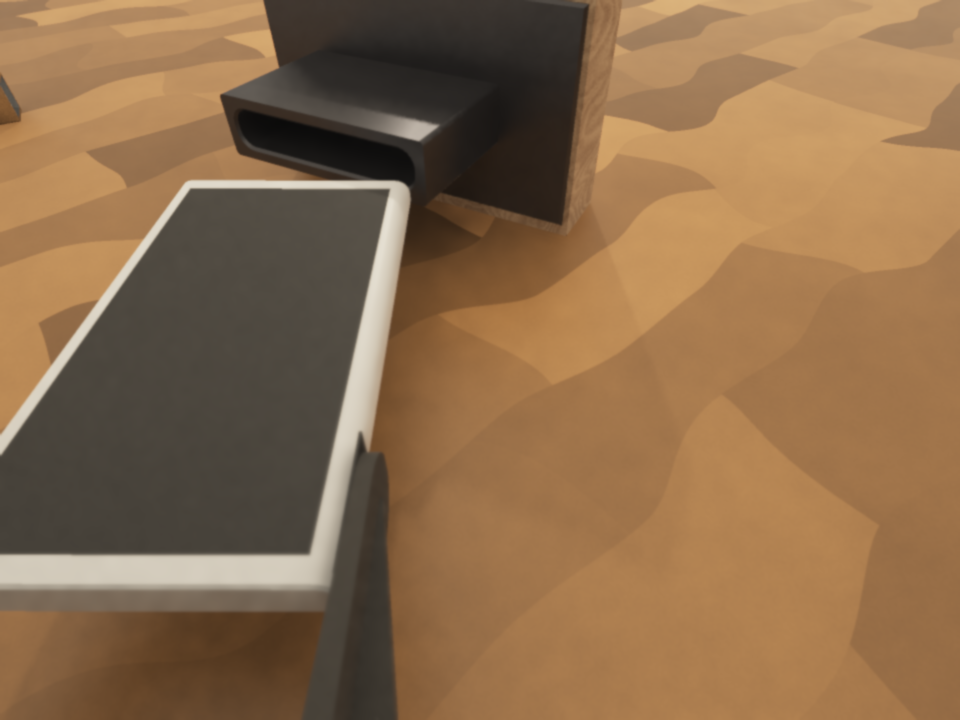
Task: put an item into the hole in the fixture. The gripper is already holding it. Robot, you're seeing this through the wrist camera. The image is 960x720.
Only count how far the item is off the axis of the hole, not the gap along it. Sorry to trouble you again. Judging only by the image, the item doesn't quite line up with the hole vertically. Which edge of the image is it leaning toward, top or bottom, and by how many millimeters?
Bottom, 8 mm
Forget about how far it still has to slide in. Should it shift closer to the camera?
No
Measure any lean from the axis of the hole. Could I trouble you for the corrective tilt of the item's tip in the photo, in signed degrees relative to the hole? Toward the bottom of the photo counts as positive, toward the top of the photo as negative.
+15°
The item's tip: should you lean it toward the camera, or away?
toward
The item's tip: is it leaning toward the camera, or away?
away
